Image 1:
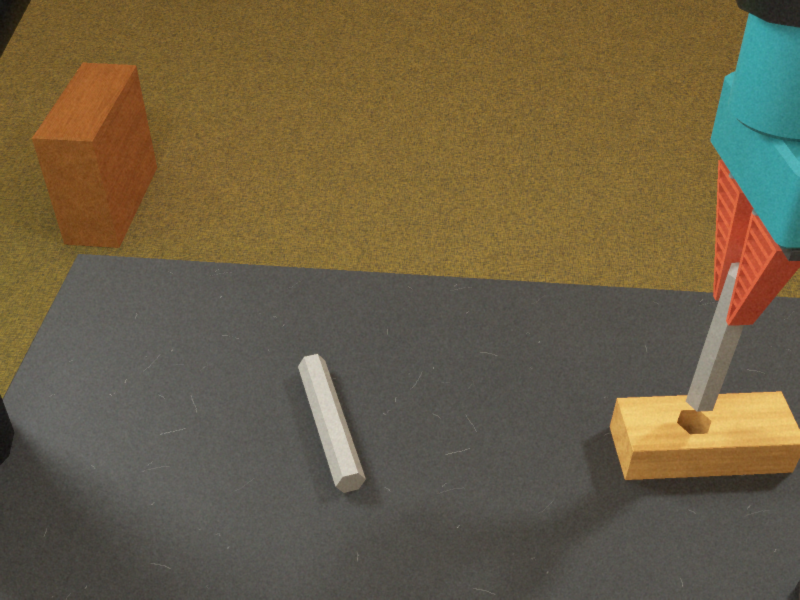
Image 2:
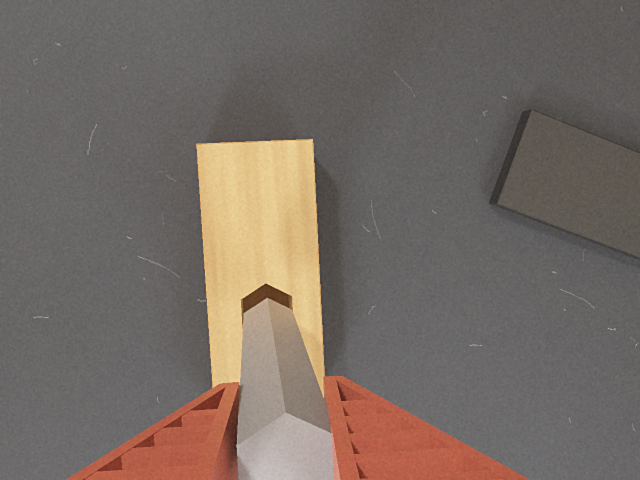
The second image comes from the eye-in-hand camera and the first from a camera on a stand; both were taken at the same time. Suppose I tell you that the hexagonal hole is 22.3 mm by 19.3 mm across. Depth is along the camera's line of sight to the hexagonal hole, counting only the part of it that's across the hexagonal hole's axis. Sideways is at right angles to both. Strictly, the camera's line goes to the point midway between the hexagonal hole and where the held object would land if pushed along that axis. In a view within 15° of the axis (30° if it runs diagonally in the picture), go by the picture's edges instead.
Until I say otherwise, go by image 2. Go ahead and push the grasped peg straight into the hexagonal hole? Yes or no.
Yes. It's lined up and straight, so push it straight in.
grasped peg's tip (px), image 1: [700, 400]
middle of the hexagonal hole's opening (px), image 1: [694, 421]
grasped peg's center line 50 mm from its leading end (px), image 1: [720, 343]
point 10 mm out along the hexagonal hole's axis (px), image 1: [697, 411]
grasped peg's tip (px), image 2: [268, 325]
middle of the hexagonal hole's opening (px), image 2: [267, 312]
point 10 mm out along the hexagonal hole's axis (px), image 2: [268, 318]
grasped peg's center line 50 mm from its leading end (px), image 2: [275, 369]
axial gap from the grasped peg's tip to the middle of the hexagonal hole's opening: 19.9 mm
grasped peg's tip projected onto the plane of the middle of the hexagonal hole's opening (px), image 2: [267, 313]
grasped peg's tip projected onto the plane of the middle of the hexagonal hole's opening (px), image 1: [693, 421]
